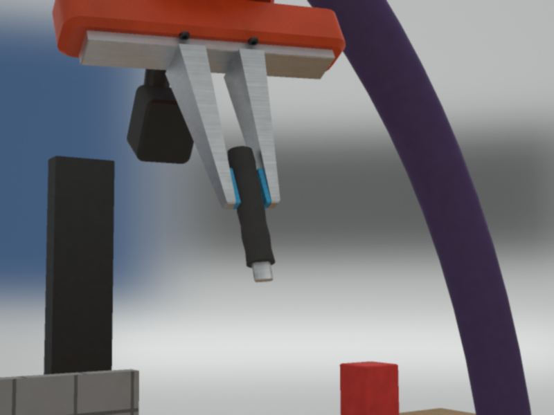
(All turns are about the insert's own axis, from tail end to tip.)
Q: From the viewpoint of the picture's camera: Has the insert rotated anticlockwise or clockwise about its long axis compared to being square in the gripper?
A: Anticlockwise
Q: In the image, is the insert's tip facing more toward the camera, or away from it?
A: Toward
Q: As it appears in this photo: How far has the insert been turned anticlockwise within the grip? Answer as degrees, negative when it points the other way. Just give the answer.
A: 9
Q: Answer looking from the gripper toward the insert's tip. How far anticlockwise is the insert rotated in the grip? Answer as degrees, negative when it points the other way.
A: -9
